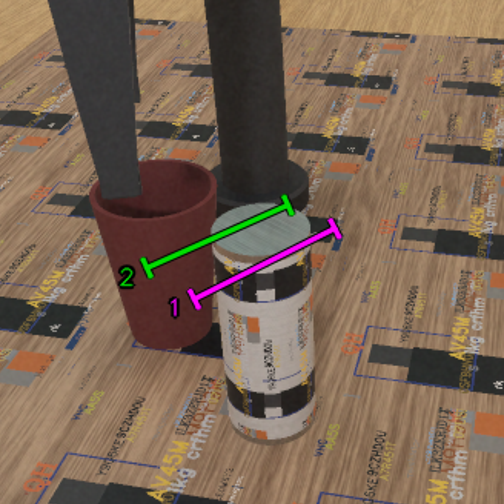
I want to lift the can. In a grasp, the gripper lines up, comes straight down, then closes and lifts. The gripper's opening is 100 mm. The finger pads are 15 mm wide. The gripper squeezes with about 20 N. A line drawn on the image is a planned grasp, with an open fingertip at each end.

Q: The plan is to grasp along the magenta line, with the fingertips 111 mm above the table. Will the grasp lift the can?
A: Yes.
